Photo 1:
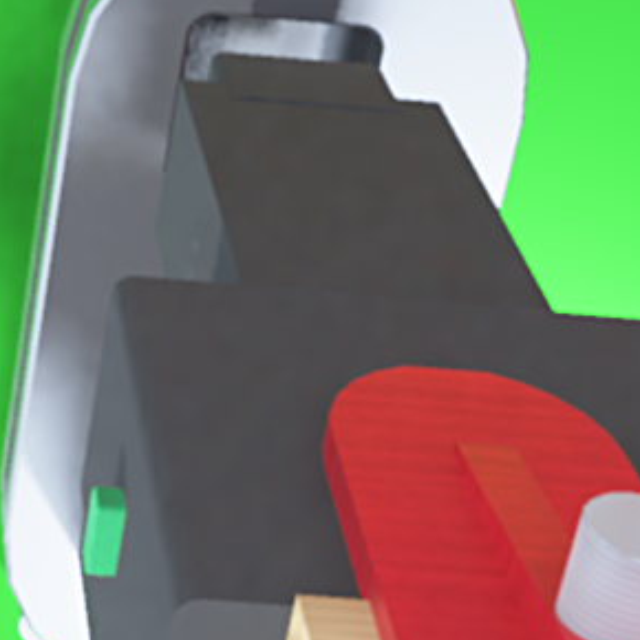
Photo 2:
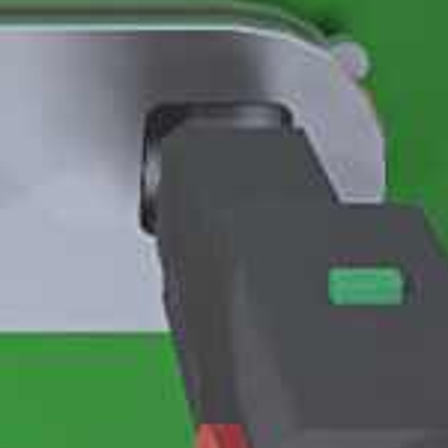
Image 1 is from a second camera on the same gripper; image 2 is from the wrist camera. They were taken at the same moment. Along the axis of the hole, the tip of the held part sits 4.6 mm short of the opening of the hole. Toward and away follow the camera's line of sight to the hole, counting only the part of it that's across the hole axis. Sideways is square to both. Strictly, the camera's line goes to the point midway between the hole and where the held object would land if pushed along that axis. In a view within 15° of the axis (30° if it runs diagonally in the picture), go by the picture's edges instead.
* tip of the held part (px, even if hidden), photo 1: (282, 133)
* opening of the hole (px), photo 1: (272, 109)
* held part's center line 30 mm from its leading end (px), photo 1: (356, 328)
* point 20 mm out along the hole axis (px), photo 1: (316, 225)
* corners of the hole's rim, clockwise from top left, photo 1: (195, 14), (382, 31), (347, 199), (166, 184)
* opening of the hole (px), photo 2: (214, 171)
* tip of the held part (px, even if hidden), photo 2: (221, 189)
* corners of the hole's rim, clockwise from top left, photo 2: (149, 107), (290, 107), (277, 233), (141, 233)
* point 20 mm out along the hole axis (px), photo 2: (246, 258)
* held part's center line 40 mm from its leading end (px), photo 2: (296, 398)
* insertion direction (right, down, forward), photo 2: [0.00, -0.45, 0.89]
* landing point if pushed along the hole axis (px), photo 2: (214, 171)
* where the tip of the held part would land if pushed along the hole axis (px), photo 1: (272, 109)
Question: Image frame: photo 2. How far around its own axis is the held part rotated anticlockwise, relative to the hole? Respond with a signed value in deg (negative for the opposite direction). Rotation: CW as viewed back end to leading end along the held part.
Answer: 0
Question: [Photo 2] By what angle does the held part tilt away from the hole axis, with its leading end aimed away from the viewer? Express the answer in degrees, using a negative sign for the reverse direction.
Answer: 0
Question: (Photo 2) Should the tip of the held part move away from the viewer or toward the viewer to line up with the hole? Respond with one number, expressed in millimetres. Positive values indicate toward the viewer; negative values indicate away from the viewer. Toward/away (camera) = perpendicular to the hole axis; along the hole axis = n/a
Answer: 0.0
